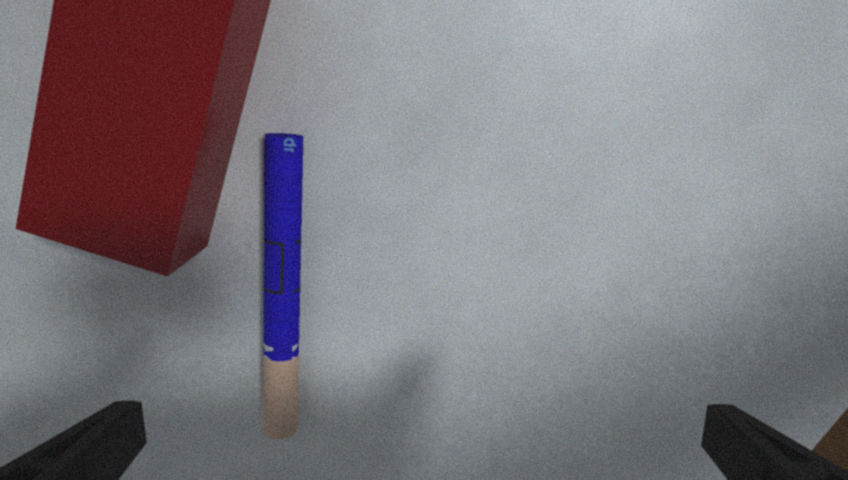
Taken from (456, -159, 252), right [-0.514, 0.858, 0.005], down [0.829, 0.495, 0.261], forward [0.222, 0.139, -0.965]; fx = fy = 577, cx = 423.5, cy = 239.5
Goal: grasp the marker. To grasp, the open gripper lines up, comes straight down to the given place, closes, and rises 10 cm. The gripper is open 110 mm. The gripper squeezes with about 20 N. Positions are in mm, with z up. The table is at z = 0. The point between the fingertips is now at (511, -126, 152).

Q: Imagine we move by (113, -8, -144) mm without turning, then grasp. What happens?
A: It's held firmly, and lifts cleanly.

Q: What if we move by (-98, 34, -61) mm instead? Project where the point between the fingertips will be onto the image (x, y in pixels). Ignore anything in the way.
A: (716, 76)

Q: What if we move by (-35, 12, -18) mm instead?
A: (554, 277)

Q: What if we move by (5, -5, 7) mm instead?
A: (389, 452)
